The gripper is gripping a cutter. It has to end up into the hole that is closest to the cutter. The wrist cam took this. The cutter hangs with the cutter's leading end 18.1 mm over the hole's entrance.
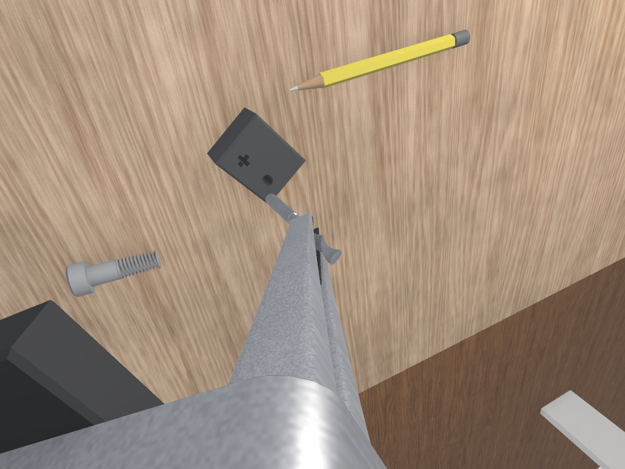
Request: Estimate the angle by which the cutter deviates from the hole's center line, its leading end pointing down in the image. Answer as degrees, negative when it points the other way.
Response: 5
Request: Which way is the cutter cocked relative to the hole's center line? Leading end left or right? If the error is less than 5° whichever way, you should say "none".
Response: none
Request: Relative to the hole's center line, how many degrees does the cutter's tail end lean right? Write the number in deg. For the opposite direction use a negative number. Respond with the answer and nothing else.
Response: -2
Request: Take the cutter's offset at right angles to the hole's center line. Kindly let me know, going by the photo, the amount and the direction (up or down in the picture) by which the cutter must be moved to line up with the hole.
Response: Up, 3.9 mm
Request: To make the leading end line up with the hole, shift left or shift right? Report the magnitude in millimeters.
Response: right, 4.5 mm
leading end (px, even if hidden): [270, 198]
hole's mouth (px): [267, 180]
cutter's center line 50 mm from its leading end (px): [305, 230]
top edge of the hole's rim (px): [267, 174]
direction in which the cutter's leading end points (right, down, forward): [-0.39, -0.35, 0.85]
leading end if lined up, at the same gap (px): [278, 190]
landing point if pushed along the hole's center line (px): [260, 188]
